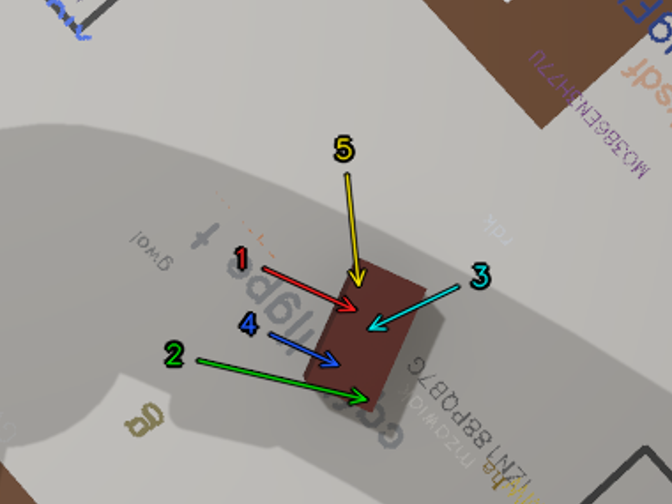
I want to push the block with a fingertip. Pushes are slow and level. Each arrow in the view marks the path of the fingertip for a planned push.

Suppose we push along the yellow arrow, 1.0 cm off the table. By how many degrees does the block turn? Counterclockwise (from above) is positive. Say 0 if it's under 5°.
0
